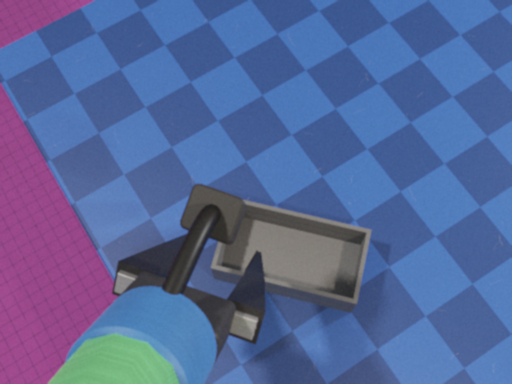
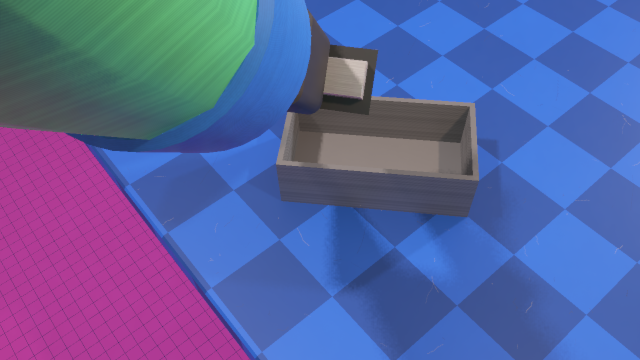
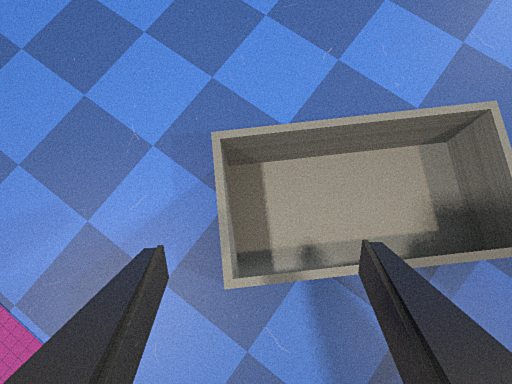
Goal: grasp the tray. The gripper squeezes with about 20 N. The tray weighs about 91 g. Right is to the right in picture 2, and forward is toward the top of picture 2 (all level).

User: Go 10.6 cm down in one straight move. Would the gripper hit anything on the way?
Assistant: Yes.
